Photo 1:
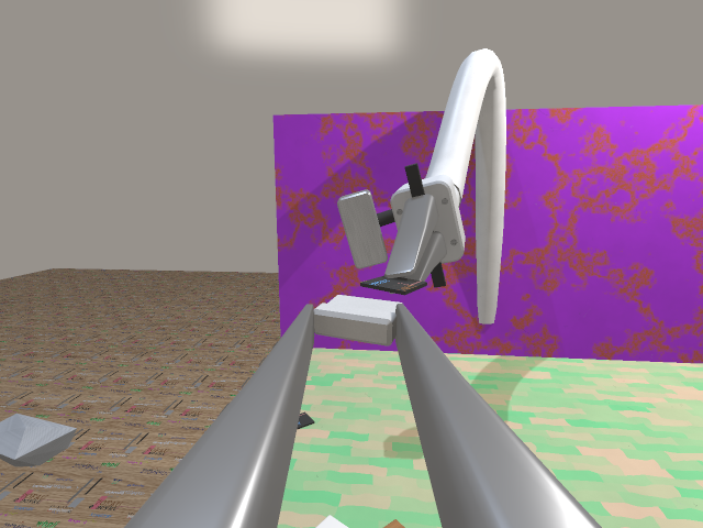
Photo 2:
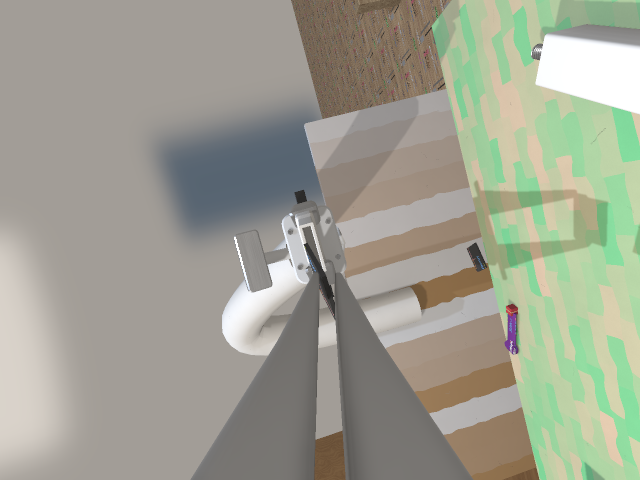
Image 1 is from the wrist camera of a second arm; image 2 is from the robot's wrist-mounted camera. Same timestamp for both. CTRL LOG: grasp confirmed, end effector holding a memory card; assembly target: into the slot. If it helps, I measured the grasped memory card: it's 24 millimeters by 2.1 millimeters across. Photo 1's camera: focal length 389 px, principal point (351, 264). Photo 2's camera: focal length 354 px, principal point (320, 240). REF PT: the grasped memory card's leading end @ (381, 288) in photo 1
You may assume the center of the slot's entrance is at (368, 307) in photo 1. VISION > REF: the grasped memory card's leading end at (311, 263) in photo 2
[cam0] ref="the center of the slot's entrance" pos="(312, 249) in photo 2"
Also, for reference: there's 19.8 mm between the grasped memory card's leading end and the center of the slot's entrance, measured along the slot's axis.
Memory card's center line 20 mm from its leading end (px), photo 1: (398, 283)
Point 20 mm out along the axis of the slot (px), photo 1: (381, 292)
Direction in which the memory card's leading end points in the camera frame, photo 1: [-0.50, 0.09, -0.86]
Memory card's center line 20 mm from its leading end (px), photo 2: (323, 284)
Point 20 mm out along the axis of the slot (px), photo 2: (316, 262)
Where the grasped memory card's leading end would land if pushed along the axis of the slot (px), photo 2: (309, 250)
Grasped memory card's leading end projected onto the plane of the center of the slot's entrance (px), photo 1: (369, 302)

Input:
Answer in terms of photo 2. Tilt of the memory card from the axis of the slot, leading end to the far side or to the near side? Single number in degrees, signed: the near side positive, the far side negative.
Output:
9

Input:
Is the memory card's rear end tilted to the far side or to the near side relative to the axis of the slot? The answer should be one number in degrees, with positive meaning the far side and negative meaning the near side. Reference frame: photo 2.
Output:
9

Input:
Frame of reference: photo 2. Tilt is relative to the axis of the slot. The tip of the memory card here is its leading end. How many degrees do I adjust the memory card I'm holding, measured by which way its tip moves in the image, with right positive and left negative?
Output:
9°

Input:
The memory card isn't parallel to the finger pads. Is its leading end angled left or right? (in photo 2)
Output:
Left

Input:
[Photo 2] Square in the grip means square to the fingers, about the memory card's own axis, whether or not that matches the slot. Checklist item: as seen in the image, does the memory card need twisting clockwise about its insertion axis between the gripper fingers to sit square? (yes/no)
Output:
Yes

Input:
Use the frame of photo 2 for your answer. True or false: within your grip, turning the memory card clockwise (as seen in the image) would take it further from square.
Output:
False
